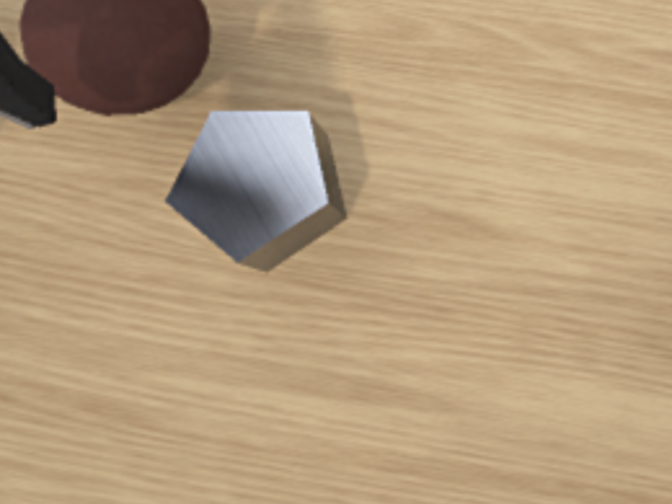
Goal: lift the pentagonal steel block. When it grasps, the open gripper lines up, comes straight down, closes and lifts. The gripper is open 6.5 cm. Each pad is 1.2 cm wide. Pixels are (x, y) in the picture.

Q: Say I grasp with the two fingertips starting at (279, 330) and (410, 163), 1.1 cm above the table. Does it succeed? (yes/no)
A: no
